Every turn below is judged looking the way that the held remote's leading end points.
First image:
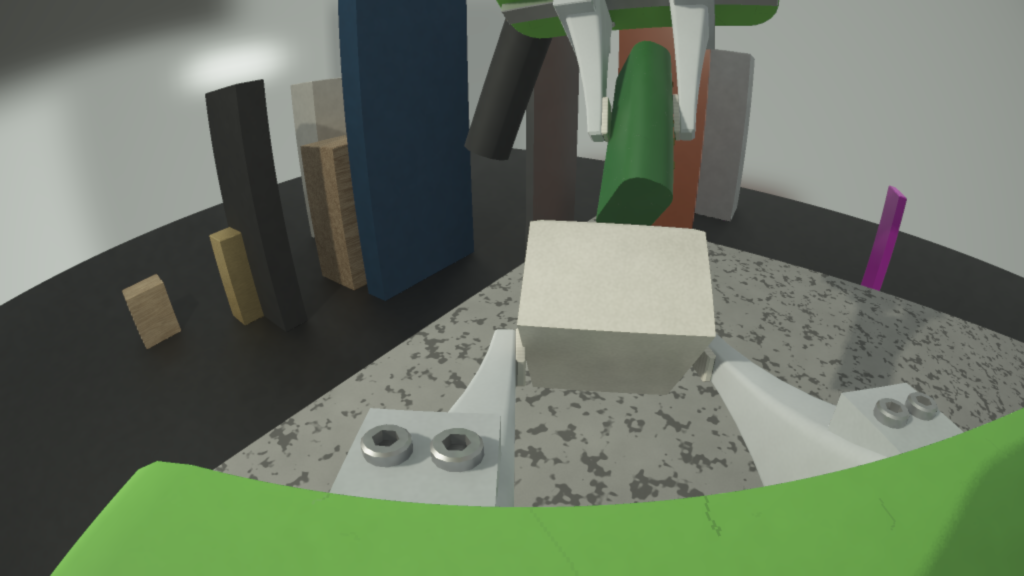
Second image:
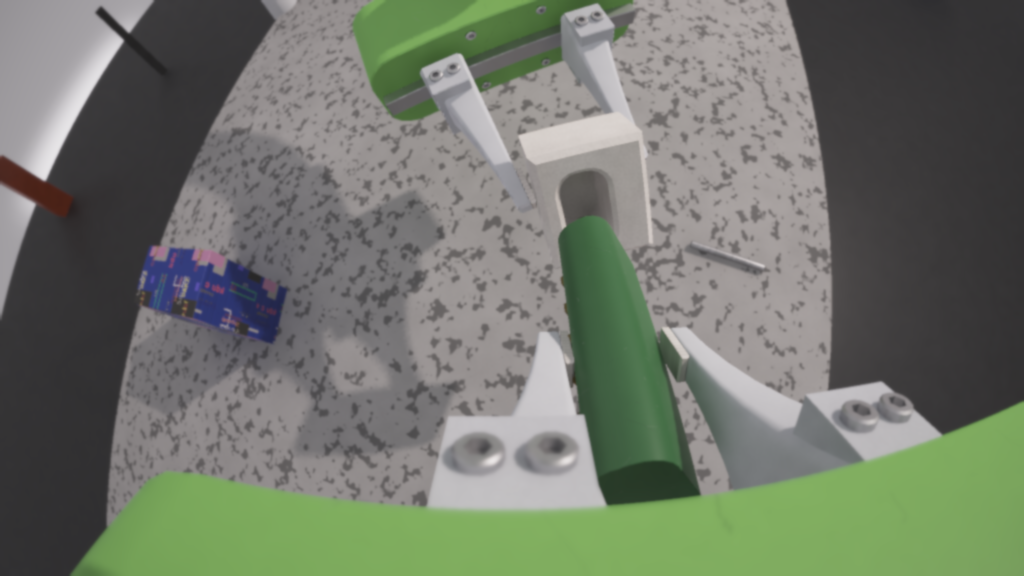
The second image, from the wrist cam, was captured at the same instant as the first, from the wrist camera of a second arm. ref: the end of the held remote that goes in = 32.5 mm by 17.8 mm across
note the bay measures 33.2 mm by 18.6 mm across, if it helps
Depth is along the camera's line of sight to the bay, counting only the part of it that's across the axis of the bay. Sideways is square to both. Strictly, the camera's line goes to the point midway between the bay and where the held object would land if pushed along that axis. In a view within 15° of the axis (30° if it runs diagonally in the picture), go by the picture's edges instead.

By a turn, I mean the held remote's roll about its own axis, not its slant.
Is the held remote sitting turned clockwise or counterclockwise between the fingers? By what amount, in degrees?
counterclockwise, 32°

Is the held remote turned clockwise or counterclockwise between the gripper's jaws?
counterclockwise

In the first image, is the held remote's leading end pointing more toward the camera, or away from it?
toward
